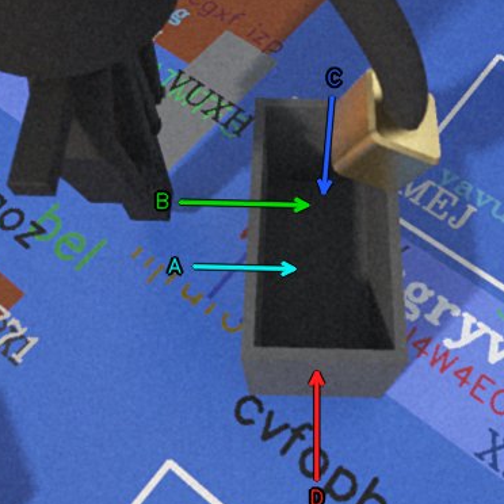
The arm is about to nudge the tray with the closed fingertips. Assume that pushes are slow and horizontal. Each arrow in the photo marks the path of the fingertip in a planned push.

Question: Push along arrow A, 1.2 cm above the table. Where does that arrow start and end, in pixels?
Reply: From [194, 266] to [293, 268]

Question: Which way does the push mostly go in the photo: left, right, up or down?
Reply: right

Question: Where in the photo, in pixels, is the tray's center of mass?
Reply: [318, 255]

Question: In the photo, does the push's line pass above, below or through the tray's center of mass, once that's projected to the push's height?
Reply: Through it

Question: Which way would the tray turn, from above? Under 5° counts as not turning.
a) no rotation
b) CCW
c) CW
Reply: a
